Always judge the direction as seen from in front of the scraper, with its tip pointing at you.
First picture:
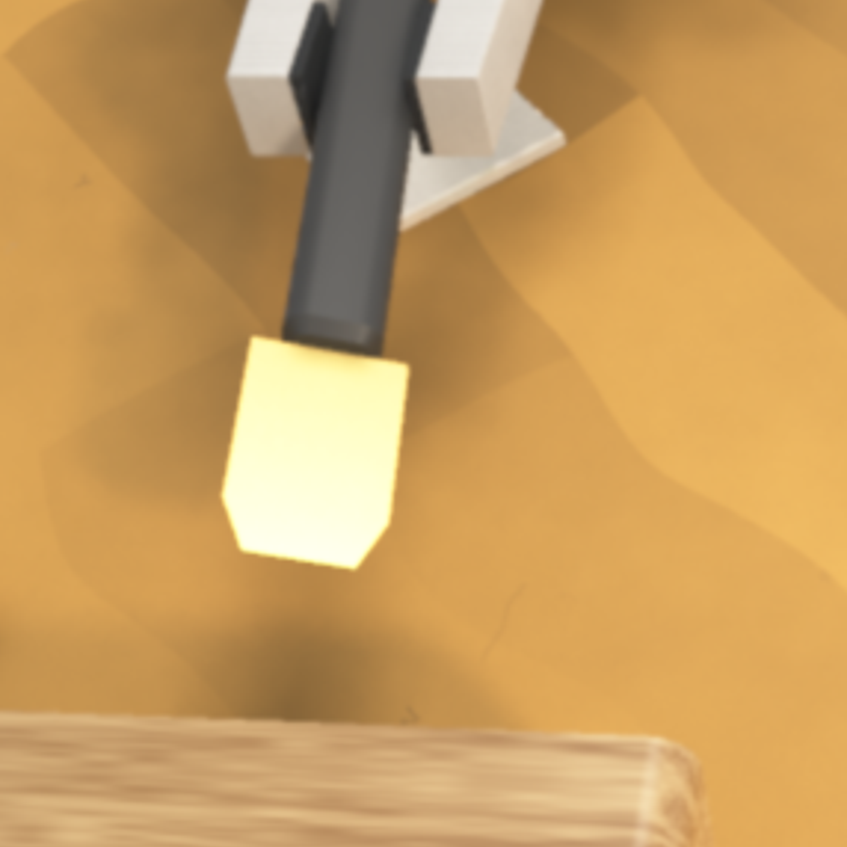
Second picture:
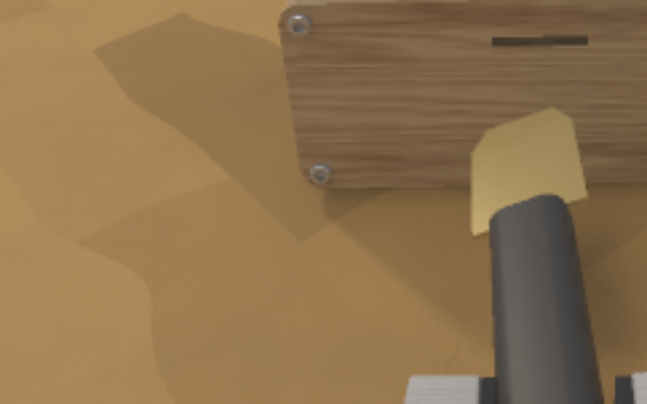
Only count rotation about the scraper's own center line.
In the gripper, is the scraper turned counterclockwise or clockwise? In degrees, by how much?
clockwise, 18.7 degrees
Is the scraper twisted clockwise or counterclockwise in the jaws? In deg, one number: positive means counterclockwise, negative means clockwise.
-18.7
